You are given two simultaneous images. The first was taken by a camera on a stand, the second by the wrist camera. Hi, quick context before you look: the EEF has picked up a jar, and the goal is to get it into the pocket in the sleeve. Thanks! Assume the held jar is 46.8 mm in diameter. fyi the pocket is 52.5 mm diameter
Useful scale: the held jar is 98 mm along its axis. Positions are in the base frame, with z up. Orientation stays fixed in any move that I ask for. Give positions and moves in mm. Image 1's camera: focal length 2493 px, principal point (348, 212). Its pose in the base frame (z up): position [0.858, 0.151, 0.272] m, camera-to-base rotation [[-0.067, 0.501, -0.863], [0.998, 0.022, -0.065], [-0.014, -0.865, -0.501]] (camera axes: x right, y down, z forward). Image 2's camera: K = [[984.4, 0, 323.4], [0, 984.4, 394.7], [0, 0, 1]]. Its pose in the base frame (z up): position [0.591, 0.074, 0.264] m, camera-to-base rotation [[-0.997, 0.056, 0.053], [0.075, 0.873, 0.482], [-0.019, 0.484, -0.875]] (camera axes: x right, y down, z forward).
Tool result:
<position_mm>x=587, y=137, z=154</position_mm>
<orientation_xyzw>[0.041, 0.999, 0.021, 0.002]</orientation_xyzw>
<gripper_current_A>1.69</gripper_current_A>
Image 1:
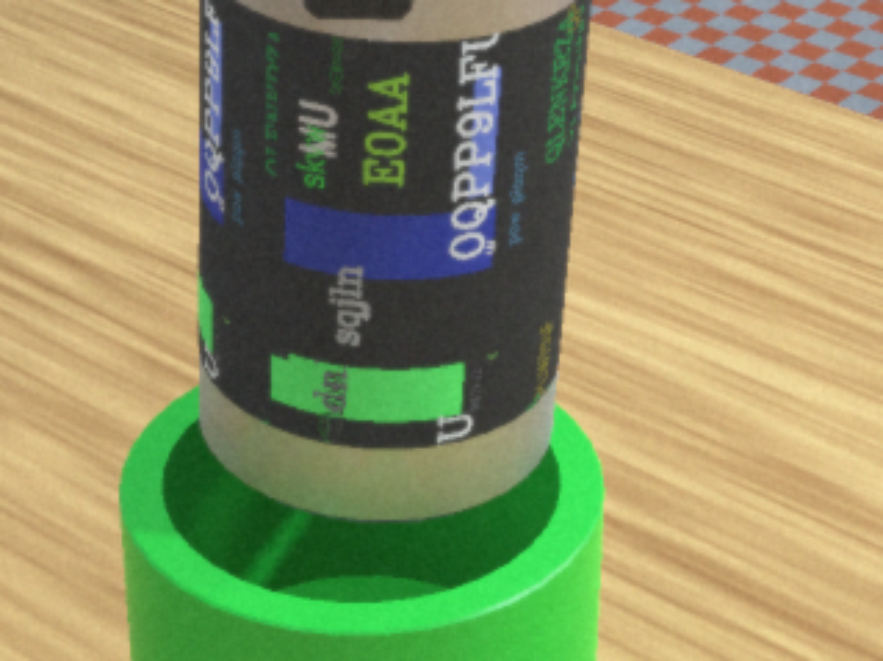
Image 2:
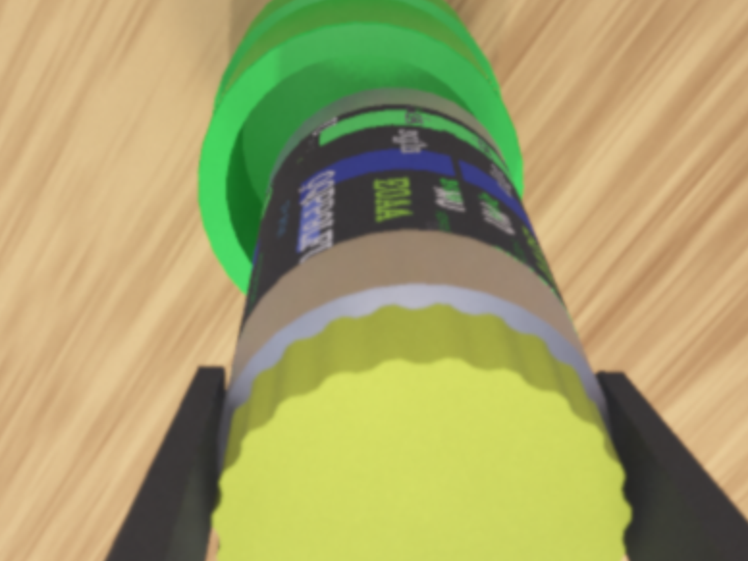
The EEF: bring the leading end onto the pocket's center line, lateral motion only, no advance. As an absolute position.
x=592, y=135, z=154

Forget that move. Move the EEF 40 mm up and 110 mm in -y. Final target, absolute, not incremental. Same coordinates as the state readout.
x=587, y=27, z=194
